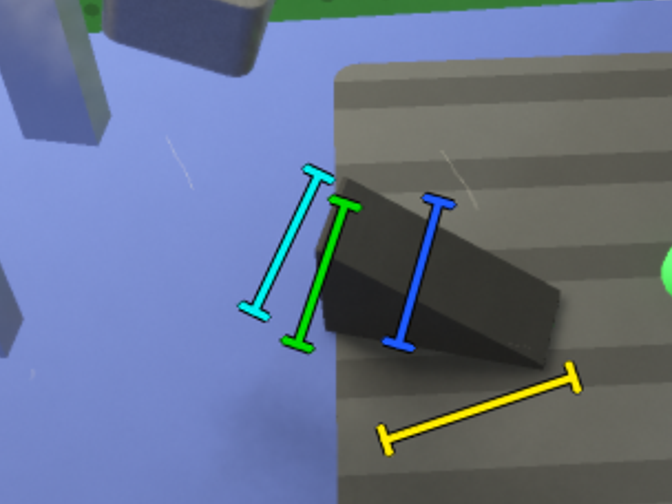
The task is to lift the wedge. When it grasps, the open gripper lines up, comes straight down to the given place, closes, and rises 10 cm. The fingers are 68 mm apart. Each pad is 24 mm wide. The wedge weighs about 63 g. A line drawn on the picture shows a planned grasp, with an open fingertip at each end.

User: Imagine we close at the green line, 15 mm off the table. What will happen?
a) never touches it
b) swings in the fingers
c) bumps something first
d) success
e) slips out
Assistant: d
